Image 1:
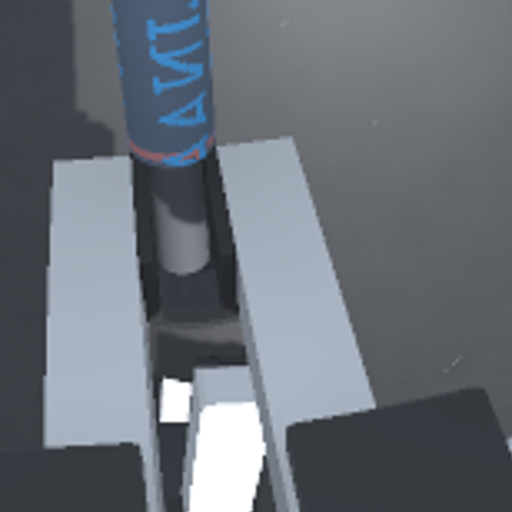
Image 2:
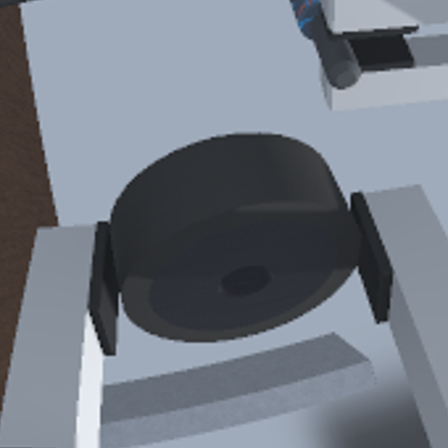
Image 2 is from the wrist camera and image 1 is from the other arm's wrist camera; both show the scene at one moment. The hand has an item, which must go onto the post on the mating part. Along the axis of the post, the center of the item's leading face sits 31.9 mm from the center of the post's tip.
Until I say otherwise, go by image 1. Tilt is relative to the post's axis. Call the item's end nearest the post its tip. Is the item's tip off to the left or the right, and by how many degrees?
The left, 5°

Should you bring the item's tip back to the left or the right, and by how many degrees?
The right, 5°

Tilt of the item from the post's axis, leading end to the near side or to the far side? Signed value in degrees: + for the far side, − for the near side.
8

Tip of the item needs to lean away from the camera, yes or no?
No

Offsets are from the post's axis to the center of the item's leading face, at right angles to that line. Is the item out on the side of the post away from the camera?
Yes

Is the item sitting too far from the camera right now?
Yes

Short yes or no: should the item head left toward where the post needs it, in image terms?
Yes

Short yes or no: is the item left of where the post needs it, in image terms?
No
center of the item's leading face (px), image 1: (206, 256)
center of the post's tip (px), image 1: (184, 263)
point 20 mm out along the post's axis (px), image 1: (192, 336)
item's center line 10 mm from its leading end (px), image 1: (212, 289)
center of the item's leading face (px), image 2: (223, 212)
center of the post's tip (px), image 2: (346, 79)
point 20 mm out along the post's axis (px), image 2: (367, 133)
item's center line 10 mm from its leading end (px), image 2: (235, 250)
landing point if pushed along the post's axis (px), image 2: (211, 114)
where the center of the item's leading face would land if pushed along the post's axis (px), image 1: (197, 146)

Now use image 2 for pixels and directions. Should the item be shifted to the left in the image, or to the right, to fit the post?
It should be shifted to the right.

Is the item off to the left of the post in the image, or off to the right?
It's off to the left.
